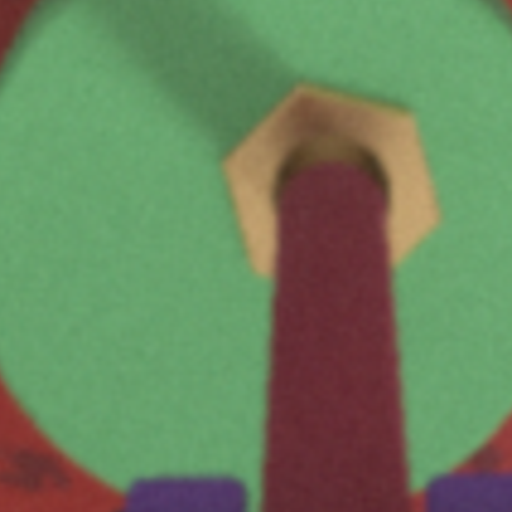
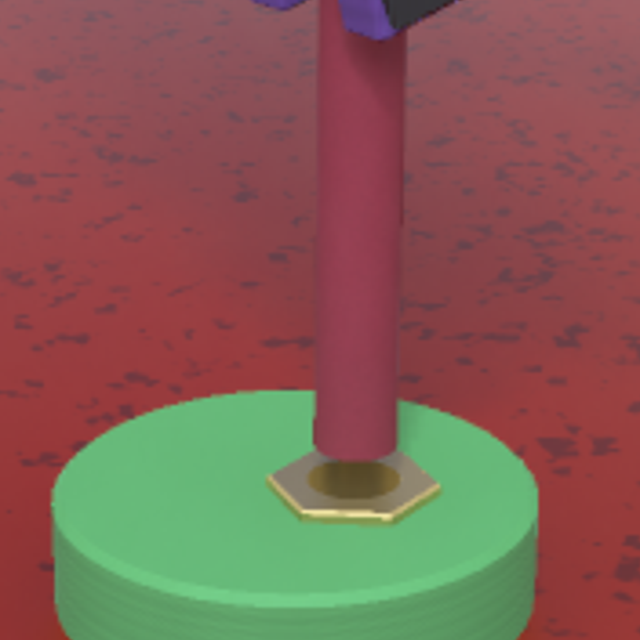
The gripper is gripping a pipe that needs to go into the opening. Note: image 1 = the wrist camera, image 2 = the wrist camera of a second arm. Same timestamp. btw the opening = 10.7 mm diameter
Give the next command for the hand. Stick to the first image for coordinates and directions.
It's lined up and straight, so slide it straight in.
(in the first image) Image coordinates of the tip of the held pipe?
(332, 216)
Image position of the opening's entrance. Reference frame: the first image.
(331, 195)
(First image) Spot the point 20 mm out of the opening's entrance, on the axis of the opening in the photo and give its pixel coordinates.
(334, 309)
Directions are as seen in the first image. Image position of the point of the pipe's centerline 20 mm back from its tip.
(333, 336)
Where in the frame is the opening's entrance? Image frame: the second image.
(354, 478)
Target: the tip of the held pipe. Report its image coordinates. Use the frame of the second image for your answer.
(355, 443)
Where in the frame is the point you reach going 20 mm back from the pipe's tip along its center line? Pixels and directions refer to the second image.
(358, 277)
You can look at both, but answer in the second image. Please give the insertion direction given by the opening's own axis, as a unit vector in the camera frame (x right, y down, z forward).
[-0.03, 0.94, 0.35]
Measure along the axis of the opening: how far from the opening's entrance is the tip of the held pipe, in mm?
4 mm
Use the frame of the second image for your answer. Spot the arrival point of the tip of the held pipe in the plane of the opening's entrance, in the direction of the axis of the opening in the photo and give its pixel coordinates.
(354, 478)
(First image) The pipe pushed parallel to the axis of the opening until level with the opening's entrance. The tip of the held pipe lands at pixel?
(331, 193)
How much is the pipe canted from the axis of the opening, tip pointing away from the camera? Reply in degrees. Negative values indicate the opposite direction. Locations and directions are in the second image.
0
